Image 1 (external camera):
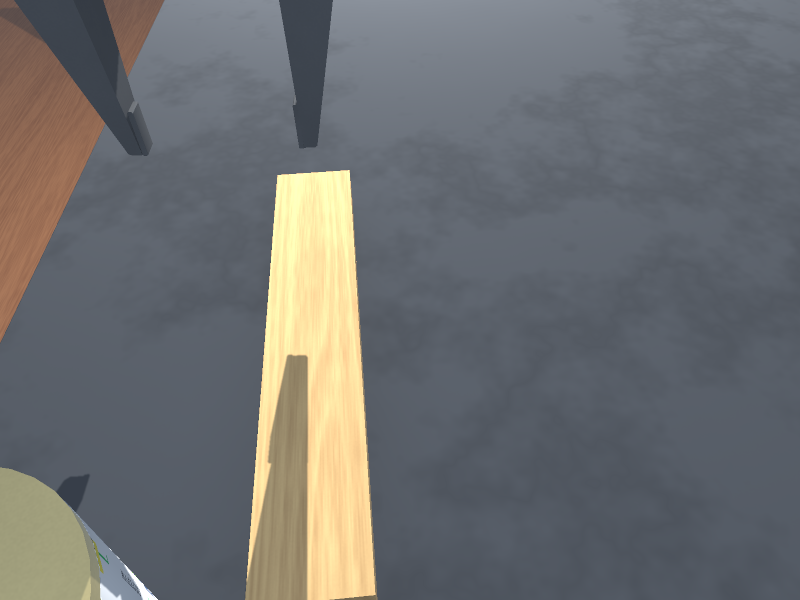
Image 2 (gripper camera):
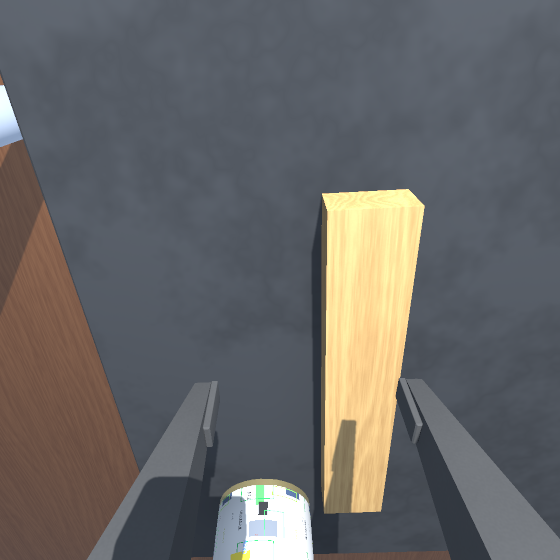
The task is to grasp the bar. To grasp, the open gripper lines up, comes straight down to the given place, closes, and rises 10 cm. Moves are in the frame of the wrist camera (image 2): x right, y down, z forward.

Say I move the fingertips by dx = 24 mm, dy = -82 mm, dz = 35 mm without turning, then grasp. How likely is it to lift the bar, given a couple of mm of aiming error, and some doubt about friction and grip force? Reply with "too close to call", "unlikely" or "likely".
too close to call

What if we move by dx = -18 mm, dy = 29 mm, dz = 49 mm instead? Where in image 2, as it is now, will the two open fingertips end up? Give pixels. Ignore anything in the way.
(198, 418) and (331, 416)

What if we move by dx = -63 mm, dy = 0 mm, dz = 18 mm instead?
(77, 378) and (236, 375)

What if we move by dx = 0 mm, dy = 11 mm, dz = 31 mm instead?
(229, 395) and (376, 392)

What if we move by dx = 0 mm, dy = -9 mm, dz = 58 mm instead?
(236, 342) and (364, 340)

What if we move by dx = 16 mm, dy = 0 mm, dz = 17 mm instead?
(262, 378) and (422, 376)

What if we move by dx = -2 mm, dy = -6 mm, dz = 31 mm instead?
(224, 357) and (371, 355)

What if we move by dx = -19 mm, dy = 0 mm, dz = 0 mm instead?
(169, 389) and (347, 386)

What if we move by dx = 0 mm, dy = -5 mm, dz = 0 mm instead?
(219, 376) and (396, 373)
